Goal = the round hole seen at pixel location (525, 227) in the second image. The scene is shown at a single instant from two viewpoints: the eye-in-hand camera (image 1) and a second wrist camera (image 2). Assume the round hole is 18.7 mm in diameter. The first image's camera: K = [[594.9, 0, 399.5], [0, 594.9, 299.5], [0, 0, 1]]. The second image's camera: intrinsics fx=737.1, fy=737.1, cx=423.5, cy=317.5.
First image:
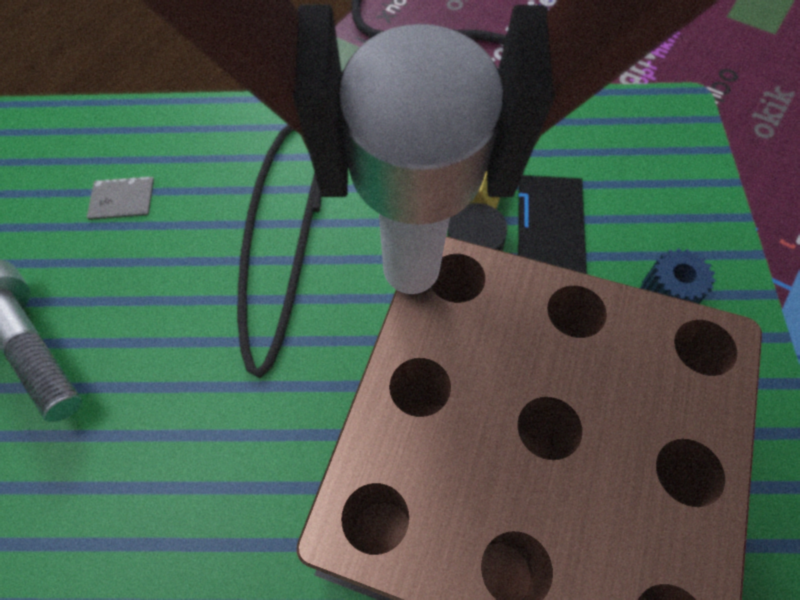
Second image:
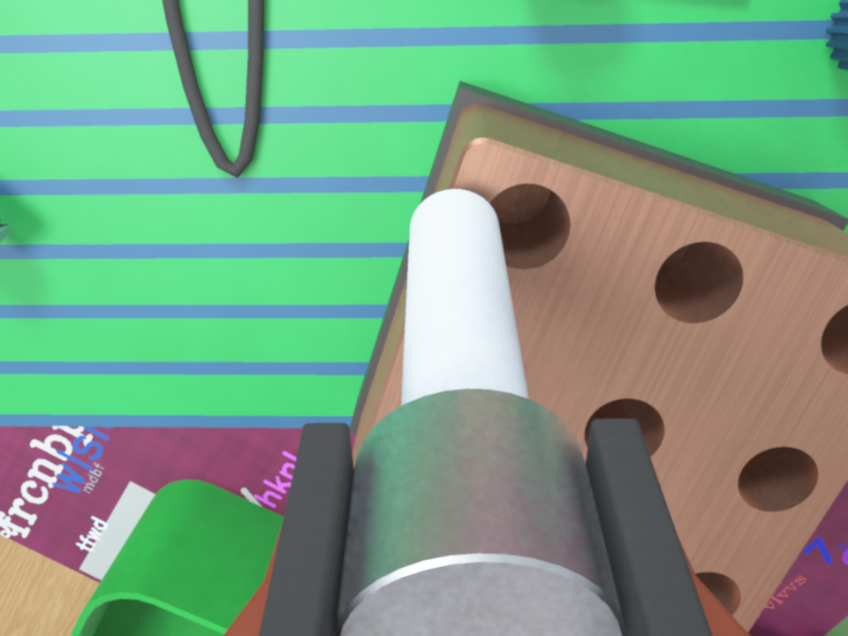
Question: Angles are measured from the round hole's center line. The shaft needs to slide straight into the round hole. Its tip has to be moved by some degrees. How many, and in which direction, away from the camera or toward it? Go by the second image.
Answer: 11 degrees, away from the camera.
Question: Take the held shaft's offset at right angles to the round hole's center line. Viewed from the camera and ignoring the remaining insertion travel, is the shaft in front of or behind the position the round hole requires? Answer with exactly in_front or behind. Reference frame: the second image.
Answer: in_front
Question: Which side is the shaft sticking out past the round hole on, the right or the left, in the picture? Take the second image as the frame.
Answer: left
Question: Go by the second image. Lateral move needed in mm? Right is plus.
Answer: 14.6 mm
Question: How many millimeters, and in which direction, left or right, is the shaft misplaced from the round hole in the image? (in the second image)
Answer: 14.6 mm, left
